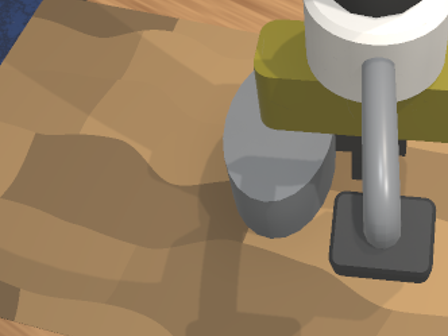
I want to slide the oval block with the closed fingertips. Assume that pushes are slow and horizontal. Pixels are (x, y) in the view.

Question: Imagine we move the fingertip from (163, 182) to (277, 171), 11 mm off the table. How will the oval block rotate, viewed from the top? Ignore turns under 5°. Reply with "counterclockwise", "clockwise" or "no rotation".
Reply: counterclockwise
